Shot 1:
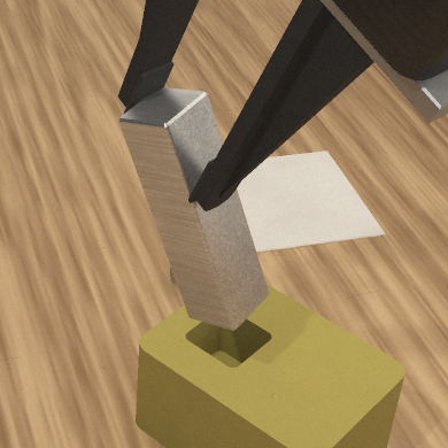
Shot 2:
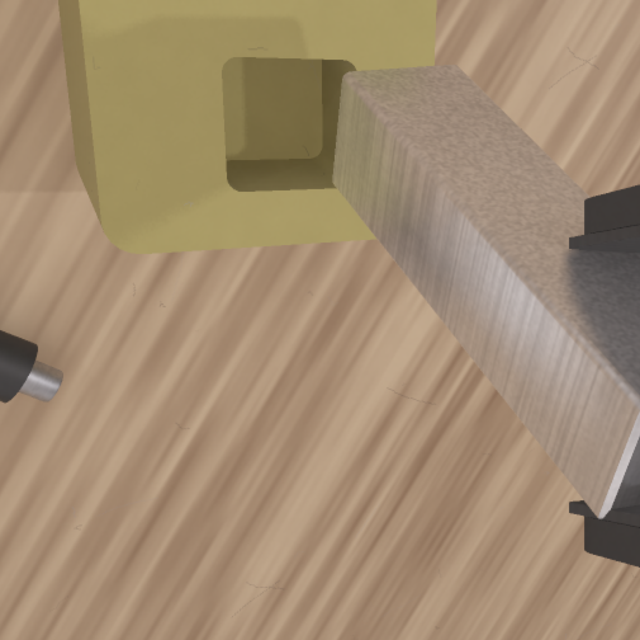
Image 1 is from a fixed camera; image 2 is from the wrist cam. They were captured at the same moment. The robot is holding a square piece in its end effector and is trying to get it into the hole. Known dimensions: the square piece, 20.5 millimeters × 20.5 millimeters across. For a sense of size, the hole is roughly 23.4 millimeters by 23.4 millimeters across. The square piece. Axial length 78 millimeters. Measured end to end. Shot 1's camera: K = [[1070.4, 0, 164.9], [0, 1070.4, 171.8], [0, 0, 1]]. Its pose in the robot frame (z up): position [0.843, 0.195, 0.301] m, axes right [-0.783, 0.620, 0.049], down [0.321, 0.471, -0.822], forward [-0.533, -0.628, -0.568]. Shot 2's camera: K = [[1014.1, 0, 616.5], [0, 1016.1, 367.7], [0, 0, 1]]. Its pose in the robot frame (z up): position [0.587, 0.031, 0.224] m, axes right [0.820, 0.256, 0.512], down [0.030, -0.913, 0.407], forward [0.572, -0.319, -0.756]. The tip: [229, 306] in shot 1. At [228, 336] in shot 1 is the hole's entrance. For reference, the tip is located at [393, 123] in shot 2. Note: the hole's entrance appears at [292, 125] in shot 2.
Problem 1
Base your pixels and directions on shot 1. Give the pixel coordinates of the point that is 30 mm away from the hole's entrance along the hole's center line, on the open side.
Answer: [236, 271]
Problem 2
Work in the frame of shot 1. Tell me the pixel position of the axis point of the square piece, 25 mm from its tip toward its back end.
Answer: [209, 246]
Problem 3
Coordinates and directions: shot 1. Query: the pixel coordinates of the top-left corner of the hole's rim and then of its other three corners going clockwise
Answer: [182, 336], [223, 305], [274, 336], [233, 370]
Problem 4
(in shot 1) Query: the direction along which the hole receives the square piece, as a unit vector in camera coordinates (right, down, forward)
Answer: [-0.05, 0.82, 0.57]
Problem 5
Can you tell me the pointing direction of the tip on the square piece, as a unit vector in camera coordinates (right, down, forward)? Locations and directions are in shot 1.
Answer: [0.29, 0.84, 0.47]
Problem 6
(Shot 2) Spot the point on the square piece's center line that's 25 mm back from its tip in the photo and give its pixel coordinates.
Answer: [471, 209]
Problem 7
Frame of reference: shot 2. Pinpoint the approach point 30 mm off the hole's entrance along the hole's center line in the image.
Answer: [344, 169]
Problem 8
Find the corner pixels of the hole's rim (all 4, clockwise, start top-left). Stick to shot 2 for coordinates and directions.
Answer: [221, 56], [357, 60], [356, 187], [227, 192]
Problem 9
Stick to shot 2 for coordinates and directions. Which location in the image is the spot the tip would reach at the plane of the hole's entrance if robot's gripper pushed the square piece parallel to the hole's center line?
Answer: [348, 93]
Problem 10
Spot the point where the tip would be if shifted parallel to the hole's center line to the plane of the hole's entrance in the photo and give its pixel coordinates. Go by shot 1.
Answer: [223, 358]
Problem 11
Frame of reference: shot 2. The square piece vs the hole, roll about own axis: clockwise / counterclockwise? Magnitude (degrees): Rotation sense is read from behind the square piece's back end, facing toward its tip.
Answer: 2 deg counterclockwise
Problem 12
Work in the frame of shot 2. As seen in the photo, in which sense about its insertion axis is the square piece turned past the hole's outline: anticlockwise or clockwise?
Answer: anticlockwise
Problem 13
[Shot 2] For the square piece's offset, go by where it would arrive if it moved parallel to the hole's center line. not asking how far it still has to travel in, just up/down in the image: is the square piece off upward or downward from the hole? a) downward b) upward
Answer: b
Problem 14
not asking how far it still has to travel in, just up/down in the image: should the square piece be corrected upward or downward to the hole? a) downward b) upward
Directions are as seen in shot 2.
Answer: a
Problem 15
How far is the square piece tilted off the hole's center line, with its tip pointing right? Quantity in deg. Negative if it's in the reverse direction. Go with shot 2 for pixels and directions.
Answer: -7
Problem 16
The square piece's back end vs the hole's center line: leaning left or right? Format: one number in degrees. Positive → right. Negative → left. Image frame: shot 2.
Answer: +7
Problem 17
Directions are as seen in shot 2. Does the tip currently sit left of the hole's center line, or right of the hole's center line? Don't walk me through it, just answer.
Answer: right
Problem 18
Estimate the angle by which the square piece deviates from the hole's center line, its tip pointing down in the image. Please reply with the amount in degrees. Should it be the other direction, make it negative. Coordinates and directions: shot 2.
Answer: -19
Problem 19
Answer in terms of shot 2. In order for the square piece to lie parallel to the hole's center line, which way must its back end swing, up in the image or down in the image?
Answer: up
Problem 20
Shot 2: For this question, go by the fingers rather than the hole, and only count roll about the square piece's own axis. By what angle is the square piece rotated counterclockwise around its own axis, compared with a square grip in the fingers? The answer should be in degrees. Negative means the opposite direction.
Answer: +18
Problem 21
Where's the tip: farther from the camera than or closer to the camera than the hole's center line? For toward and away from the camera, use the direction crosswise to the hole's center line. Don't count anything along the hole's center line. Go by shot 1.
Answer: closer
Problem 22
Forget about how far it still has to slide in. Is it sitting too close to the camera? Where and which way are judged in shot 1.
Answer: Yes
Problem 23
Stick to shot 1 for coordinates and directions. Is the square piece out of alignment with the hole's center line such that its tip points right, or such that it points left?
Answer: right
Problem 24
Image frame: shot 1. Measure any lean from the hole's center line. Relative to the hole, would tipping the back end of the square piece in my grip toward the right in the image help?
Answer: Yes
